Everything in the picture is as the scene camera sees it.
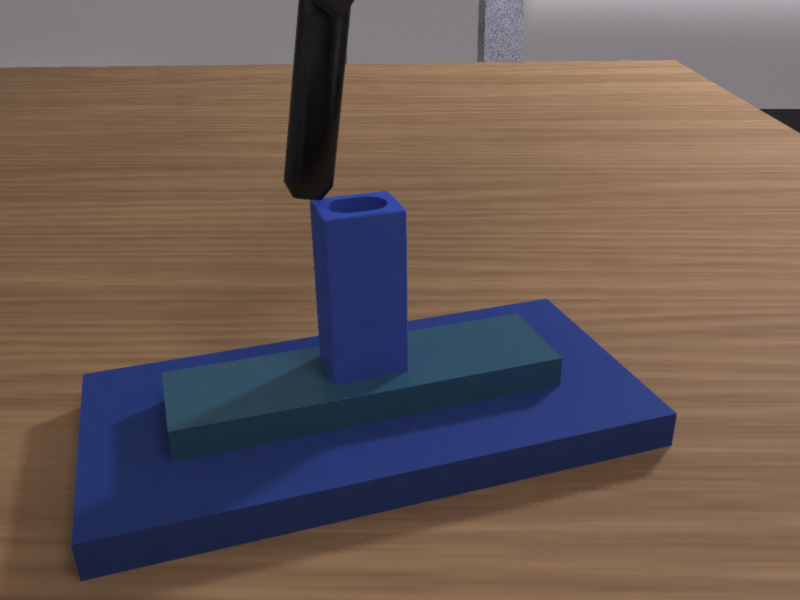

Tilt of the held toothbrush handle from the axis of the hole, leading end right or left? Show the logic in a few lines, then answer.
Leading end at (307, 198)
30 mm back along its center line: (317, 85)
If it were straight, that would be at (299, 86)
The difference has a component of 17.6 px right
At about 3.86 px/mm, that's 17.6 / 3.86 = 4.6 mm
Its upper end leans asin(4.6 / 30) = 9° that way, so its leading end points left
So: left
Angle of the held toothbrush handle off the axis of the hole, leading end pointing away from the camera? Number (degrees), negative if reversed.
-11
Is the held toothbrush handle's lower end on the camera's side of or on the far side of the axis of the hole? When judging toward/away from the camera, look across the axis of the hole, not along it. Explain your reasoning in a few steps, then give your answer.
Leading end at (307, 198), hole at (357, 204)
Gap along the axis ≈ 3.5 mm
Pushed straight in, it lands at (308, 210)
Its miss has a component of 3.5 px towards the camera
Scale that way ≈ 1.2 px/mm
Offset = 3.5 / 1.2 = 2.9 mm
So: camera's side
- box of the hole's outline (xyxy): [326, 196, 387, 212]
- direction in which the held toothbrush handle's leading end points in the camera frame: [-0.12, 0.96, 0.25]
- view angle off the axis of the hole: 71 deg
